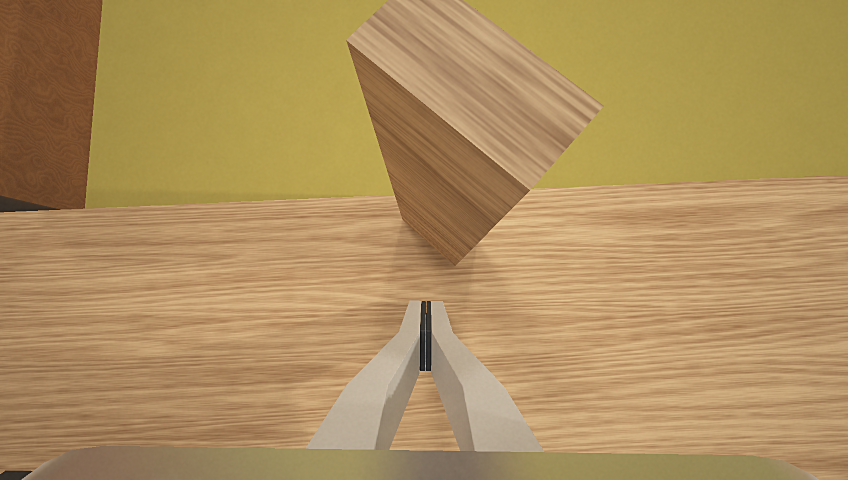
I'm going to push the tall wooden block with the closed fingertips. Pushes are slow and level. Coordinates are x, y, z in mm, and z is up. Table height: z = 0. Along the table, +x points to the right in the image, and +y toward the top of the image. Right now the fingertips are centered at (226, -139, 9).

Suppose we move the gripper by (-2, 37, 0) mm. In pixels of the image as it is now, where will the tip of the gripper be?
(421, 229)

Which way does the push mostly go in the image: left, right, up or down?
up

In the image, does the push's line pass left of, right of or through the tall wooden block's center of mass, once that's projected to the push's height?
Left of it

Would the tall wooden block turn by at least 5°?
Yes.
